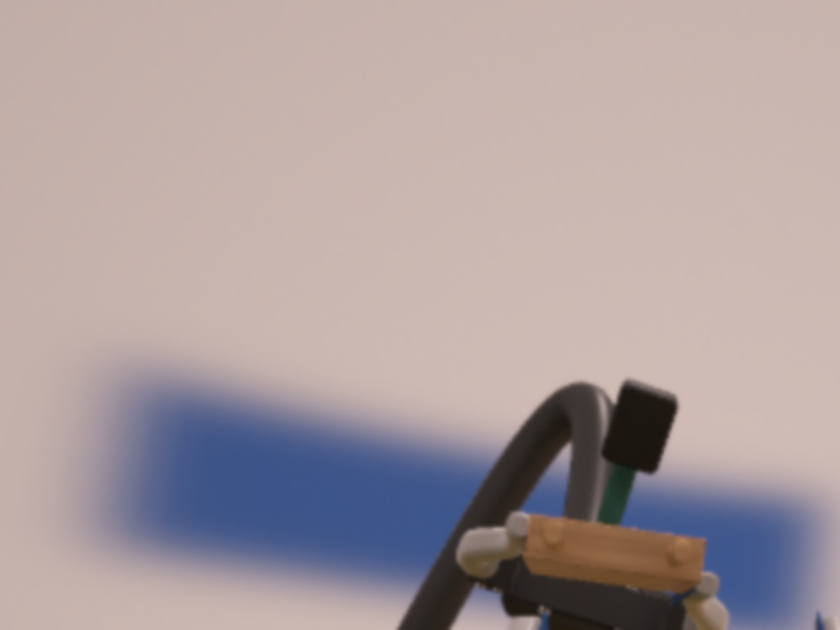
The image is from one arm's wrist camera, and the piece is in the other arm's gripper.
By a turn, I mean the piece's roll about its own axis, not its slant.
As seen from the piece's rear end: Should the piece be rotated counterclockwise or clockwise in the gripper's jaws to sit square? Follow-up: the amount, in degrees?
9 degrees counterclockwise
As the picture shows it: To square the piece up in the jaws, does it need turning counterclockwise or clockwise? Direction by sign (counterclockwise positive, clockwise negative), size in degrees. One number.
-9
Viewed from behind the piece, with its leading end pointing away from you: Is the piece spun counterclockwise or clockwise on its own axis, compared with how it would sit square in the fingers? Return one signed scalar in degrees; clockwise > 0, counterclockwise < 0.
+9
